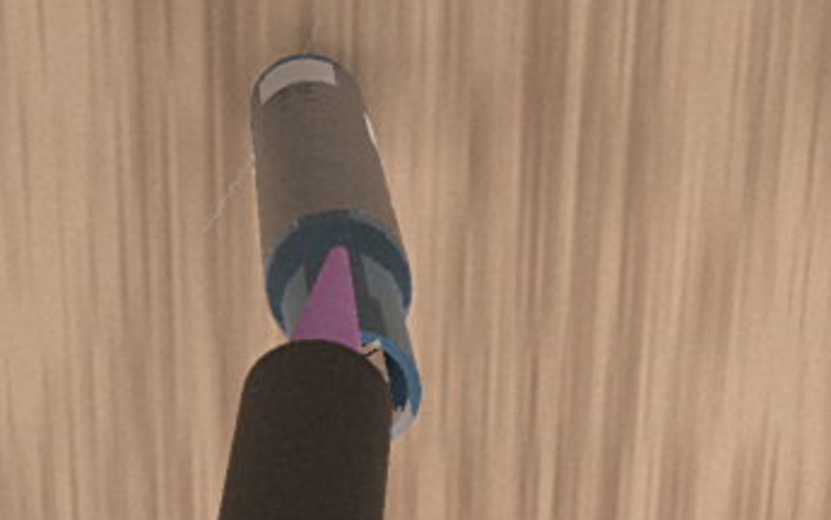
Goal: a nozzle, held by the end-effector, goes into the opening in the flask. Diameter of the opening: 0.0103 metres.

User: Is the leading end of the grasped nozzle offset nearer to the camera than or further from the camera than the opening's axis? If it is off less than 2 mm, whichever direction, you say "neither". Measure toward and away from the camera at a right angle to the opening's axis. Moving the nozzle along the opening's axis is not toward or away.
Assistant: Nearer
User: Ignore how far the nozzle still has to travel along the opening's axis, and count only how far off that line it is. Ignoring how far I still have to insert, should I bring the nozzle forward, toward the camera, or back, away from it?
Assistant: I should bring it back.
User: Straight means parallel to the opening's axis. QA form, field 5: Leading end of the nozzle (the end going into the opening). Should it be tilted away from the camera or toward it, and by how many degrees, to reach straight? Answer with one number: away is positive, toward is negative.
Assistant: 10.6°
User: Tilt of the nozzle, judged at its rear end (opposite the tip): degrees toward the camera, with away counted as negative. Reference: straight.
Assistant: -10.6°
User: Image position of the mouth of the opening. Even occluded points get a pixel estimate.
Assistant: x=357, y=391
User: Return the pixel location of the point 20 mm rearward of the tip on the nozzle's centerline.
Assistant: x=324, y=358
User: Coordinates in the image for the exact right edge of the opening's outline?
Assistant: x=407, y=384
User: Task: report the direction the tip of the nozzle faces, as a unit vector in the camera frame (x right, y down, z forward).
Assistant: [-0.07, -0.64, 0.77]
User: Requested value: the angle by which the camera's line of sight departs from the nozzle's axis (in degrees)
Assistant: 28.5
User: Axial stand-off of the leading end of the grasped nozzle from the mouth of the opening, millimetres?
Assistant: 0.4 mm
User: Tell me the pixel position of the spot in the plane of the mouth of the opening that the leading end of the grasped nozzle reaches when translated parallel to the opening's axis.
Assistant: x=338, y=253
